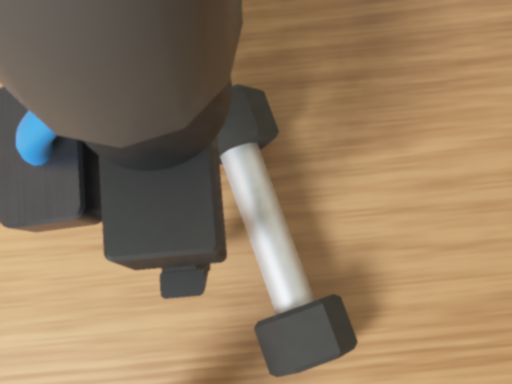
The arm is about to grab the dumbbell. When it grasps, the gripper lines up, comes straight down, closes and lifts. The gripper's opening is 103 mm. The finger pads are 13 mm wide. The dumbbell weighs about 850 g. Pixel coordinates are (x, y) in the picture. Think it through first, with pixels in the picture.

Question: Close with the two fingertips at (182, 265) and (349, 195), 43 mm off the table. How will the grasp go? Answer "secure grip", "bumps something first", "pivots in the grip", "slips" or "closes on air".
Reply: Way in: clear.
Between the pads: nothing. They close 7 mm short of it.
Answer: closes on air
